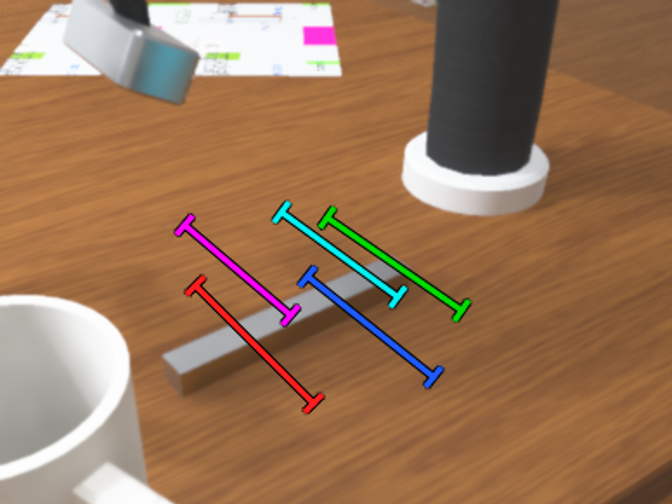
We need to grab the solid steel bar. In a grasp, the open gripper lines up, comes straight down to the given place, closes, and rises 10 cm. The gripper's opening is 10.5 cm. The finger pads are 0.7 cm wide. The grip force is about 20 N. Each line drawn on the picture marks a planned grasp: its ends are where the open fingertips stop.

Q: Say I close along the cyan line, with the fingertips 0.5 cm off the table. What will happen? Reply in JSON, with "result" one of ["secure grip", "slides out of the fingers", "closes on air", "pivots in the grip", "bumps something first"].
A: {"result": "pivots in the grip"}
